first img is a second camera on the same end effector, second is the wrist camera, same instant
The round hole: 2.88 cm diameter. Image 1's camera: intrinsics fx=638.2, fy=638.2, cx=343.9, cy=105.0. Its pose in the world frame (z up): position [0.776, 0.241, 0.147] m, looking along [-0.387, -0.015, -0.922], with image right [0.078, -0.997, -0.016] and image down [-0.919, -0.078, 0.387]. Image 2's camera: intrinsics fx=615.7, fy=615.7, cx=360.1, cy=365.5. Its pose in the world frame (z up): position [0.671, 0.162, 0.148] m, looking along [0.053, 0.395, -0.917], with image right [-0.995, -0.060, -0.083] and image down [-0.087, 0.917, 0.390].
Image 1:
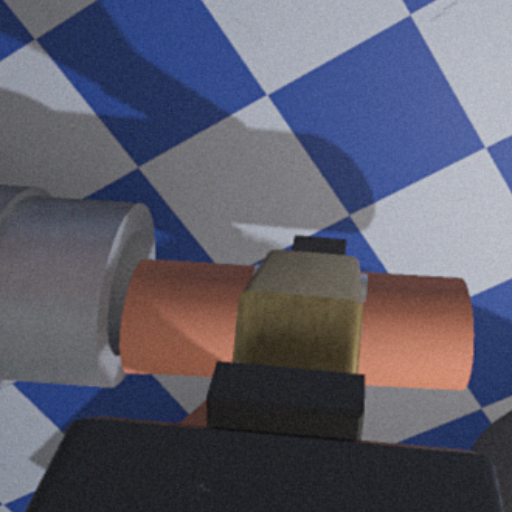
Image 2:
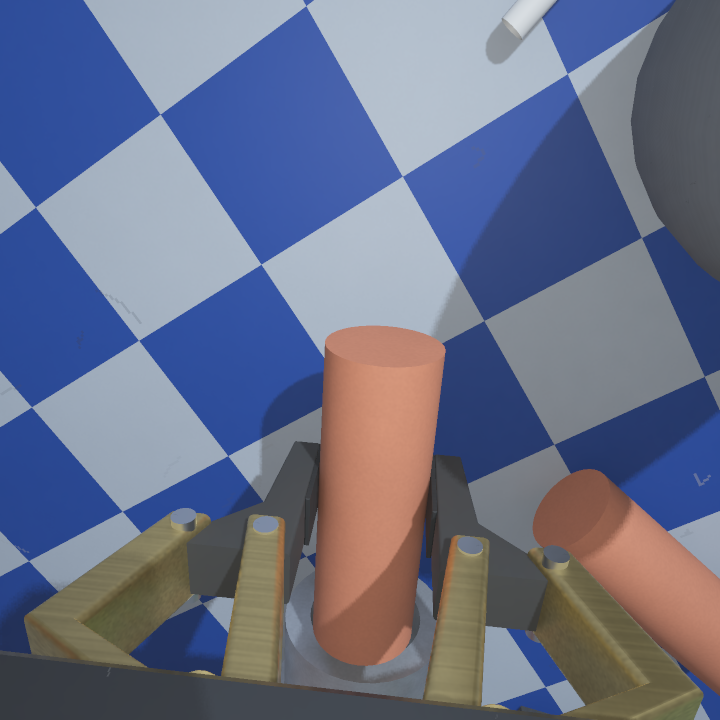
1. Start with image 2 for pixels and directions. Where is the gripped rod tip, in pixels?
(362, 625)
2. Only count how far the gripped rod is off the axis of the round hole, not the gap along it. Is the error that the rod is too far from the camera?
No
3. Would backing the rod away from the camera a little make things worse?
No
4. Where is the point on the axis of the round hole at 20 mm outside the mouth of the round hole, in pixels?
(370, 553)
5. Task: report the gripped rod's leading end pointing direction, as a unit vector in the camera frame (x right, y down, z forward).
[-0.06, 0.93, 0.37]
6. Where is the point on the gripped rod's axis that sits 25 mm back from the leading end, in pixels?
(369, 542)
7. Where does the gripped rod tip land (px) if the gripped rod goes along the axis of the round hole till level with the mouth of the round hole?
(361, 637)
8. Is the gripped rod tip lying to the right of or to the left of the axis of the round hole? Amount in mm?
Left, 0.6 mm
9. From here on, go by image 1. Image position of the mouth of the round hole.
(129, 291)
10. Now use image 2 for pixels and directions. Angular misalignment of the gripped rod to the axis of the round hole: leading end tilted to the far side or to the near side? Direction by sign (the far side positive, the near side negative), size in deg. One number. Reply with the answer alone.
-1
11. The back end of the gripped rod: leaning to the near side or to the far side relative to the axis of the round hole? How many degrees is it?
Far side, 1°
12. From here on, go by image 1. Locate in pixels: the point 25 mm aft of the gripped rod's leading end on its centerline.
(247, 320)
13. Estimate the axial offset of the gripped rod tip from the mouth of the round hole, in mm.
4.3 mm
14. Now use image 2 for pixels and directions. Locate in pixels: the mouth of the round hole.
(365, 614)
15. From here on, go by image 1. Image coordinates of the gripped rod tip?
(137, 314)
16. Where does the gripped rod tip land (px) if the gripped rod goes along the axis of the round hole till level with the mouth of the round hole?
(118, 313)
